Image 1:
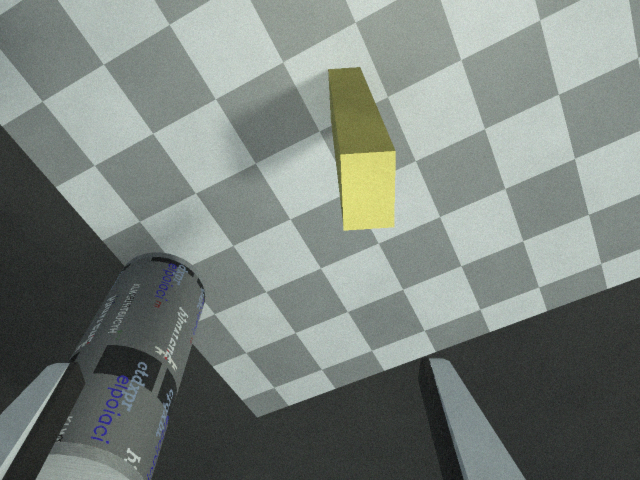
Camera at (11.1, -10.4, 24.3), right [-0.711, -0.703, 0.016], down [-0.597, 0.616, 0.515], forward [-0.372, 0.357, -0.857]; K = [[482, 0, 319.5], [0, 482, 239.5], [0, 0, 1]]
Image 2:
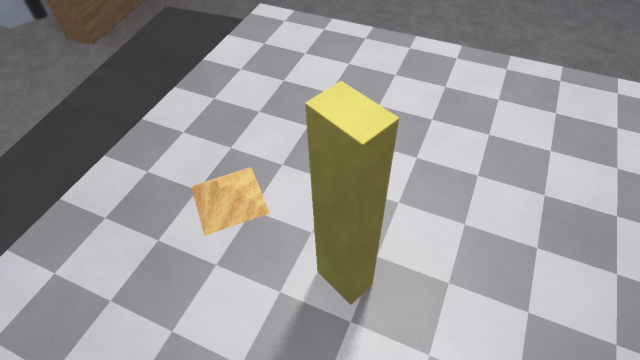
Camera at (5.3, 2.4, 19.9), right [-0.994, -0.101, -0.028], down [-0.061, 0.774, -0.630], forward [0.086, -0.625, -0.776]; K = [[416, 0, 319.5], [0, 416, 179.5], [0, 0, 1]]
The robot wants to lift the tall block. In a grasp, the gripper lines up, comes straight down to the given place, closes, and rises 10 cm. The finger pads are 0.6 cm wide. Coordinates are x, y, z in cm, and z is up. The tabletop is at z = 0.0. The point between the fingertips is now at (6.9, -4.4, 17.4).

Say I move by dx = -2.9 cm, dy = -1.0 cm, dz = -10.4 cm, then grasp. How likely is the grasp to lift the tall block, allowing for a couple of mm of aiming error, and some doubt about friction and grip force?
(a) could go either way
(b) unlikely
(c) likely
b

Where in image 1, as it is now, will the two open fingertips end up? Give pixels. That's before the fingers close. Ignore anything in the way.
(266, 201) and (434, 200)

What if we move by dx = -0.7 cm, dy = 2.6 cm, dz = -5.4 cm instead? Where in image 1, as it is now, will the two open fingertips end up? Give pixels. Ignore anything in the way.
(127, 297) and (337, 295)
